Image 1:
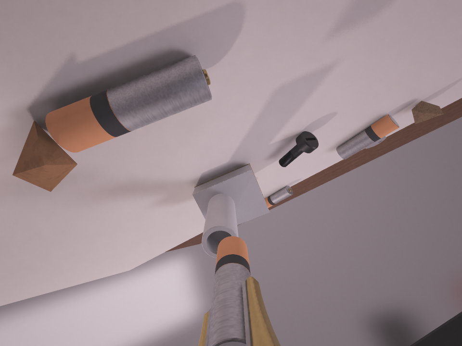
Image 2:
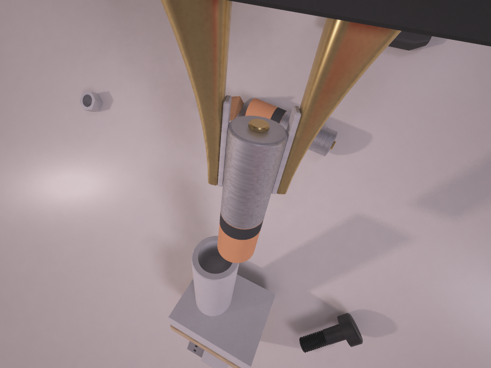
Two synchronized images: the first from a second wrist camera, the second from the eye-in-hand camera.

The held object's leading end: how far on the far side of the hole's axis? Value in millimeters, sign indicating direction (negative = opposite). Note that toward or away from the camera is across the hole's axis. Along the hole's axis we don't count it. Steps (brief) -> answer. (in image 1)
Image 1: tip at (232, 249), hole at (220, 242)
Image 2: tip at (236, 246), hole at (216, 256)
Let g be the gap along the axis, d the offset away from image 1's camera, and s the offset to the right in image 1
s ≈ 6.2 mm
In image 1 it looks 2.8 mm out along the axis: 0.56 g + 0.83 d - 0.04 s = 2.8
In image 2 it looks 3.8 mm out along the axis: 0.46 g - 0.57 d - 0.69 s = 3.8
Solving: g = 12.0 mm, d = -4.5 mm
Answer: -4.5

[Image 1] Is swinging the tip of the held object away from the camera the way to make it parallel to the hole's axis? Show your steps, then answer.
If it were straight, the held object would be seen about 35° from end-on
It's seen about 33° from end-on
Its rear end leans 35 - 33 = 2° toward the camera, so its tip points away from the camera
Answer: no

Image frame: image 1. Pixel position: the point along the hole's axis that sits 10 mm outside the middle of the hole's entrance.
(219, 254)

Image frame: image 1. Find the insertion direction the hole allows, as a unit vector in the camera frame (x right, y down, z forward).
[-0.03, -0.27, 0.96]

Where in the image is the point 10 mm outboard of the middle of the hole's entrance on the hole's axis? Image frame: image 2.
(216, 244)

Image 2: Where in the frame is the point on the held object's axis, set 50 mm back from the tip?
(258, 128)

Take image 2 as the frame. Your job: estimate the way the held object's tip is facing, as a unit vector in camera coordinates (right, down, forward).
[-0.13, 0.74, 0.66]

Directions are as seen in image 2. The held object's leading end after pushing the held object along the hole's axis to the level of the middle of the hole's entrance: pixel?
(233, 260)

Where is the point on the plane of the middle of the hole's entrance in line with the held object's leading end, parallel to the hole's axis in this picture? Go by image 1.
(231, 235)
